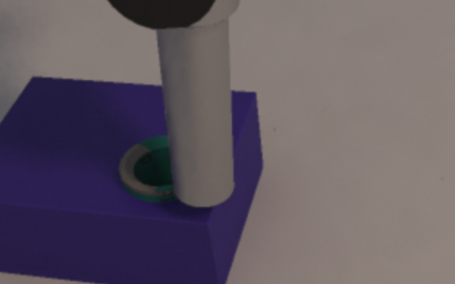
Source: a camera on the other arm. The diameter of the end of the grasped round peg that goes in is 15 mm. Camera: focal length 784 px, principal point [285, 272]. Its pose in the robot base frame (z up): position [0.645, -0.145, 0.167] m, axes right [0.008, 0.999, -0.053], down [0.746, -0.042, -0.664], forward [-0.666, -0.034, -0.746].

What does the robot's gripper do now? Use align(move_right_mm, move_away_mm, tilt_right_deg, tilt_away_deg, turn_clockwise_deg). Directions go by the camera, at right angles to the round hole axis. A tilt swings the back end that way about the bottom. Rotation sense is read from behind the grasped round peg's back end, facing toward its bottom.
align(-9.1, 16.7, -4, 2, 0)

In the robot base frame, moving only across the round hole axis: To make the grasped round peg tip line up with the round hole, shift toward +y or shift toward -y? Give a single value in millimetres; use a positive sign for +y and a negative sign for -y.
-12.4

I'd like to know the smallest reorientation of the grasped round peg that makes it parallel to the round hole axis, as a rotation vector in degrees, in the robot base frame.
[5, -1, 0]

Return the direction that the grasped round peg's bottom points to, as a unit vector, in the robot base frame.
[-0.01, -0.08, -1.00]

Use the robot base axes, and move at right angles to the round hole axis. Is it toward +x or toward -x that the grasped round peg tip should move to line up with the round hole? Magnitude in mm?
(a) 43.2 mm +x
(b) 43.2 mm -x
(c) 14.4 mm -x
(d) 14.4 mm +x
c

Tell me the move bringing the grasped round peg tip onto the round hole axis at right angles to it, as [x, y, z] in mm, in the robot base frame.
[-14.4, -12.4, 0.0]

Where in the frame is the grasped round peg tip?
[203, 188]

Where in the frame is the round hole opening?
[162, 161]

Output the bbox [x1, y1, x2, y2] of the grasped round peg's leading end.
[177, 170, 230, 207]

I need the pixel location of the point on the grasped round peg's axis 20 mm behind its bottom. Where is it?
[199, 124]

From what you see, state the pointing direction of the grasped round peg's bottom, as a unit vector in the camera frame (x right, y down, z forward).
[-0.03, 0.66, 0.75]

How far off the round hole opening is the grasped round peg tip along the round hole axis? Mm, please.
2.8 mm

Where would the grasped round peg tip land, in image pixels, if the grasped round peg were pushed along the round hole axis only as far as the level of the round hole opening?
[205, 196]
